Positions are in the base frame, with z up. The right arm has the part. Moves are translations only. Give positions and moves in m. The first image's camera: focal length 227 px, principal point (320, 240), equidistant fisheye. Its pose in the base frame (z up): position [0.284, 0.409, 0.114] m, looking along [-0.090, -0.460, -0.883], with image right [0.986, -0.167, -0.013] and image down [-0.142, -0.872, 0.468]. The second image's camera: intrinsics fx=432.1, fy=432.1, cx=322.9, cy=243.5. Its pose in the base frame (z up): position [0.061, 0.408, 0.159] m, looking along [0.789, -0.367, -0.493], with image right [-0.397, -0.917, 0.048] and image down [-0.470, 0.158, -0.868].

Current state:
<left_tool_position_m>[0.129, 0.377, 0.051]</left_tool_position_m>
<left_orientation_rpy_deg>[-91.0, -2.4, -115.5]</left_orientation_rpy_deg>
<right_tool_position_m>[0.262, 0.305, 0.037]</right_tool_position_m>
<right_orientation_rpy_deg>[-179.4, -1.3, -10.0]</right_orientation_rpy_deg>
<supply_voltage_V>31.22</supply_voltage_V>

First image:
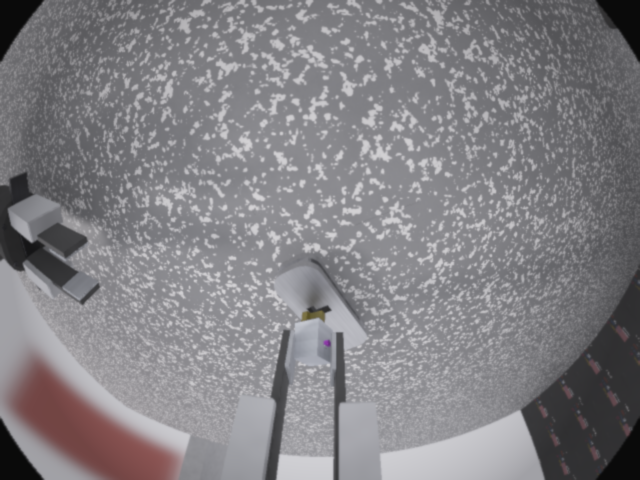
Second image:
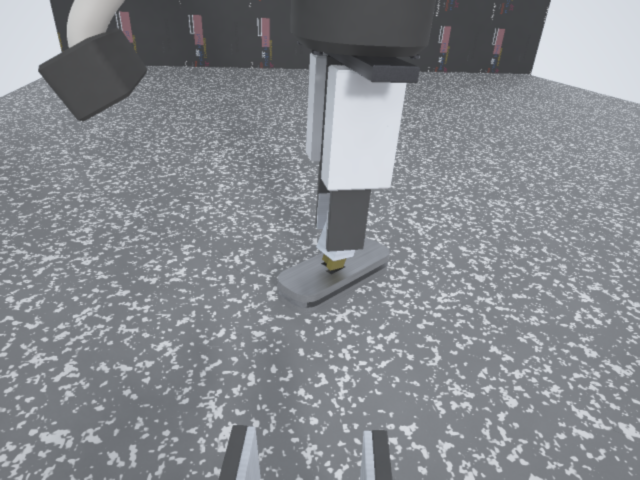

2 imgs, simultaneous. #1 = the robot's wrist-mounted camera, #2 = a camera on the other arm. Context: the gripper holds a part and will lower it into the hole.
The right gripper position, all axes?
[0.262, 0.305, 0.037]

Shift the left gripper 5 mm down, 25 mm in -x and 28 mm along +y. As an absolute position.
[0.104, 0.405, 0.046]
